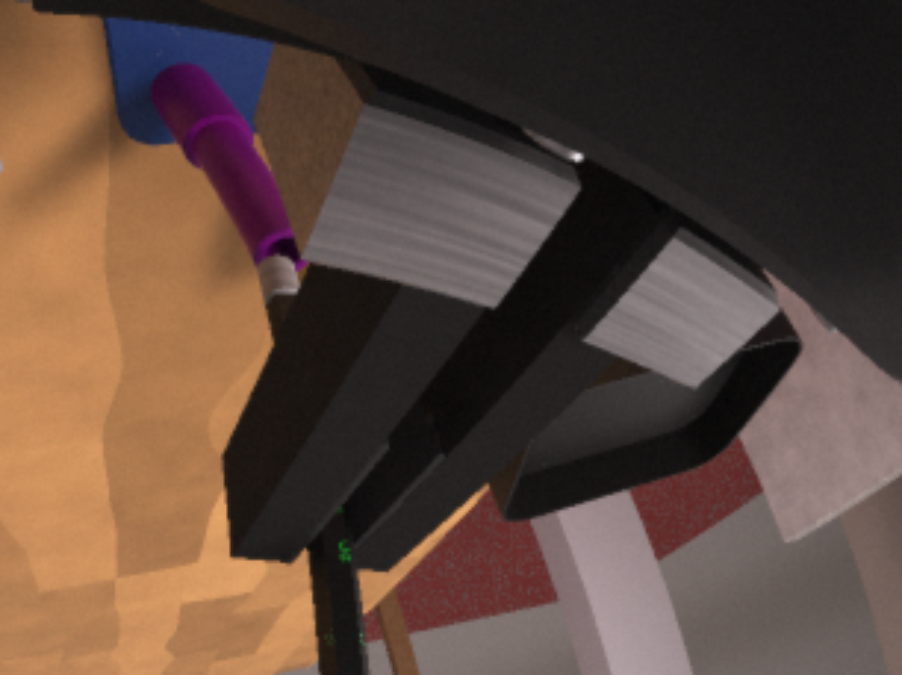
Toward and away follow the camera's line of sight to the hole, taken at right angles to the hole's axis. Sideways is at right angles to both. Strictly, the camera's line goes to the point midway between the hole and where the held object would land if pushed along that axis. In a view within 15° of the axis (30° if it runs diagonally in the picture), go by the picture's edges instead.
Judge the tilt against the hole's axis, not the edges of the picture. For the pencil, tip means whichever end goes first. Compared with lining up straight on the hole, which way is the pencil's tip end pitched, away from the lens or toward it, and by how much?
Away from the lens, 8°

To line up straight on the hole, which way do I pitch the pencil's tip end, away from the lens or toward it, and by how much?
Toward the lens, 8°

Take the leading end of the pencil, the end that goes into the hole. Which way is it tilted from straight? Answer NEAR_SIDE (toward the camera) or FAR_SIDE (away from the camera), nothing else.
FAR_SIDE

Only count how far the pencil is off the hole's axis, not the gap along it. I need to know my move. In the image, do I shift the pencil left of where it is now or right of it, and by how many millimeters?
Right of it, 3.2 mm

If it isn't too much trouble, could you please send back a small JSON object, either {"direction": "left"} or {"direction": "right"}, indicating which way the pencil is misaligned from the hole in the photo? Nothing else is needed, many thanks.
{"direction": "left"}

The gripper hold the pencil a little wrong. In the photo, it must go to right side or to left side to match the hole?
Right side

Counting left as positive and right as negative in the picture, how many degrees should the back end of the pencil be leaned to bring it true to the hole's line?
-9°
